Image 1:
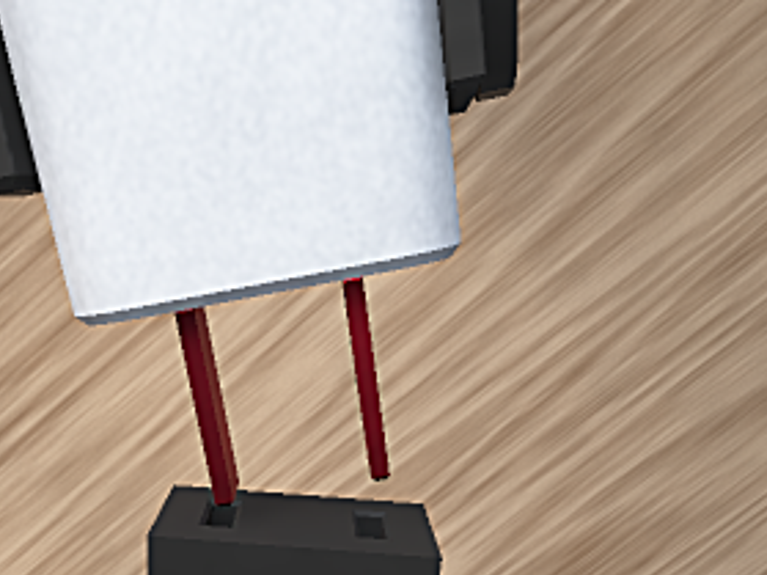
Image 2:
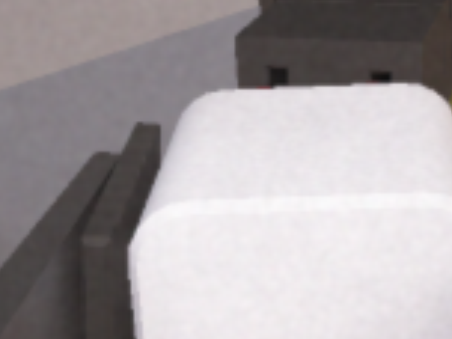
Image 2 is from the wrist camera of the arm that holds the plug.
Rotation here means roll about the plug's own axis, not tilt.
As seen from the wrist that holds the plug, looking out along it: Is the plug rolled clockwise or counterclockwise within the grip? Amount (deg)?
Counterclockwise, 4.9°
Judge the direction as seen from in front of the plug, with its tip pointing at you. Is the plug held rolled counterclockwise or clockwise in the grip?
Clockwise
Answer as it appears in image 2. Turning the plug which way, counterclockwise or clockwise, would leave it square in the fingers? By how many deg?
Clockwise, 4.9°
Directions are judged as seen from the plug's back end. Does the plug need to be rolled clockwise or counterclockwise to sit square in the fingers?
Clockwise
